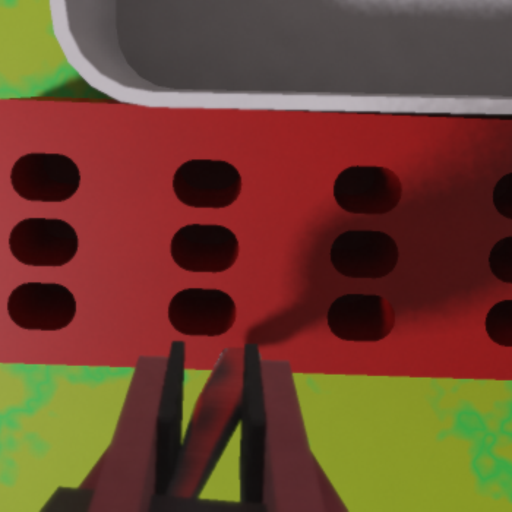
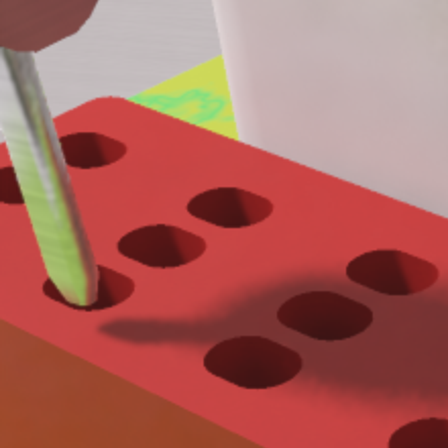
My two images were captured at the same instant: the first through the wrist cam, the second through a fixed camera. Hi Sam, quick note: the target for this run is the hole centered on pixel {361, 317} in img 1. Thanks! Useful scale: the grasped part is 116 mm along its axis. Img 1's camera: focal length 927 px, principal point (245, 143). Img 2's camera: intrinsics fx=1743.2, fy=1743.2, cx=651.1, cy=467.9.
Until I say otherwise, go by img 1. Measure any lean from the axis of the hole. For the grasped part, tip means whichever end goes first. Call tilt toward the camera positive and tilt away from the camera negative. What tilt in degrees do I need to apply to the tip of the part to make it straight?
+5°
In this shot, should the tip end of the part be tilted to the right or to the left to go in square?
It should be tilted to the left.
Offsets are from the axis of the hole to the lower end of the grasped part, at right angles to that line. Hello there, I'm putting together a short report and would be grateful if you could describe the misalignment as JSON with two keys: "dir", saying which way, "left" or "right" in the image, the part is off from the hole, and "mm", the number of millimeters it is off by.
{"dir": "left", "mm": 25.7}
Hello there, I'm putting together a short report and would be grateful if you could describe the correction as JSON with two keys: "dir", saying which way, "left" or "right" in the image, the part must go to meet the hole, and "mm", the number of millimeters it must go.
{"dir": "right", "mm": 25.7}
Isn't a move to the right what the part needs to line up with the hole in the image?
Yes
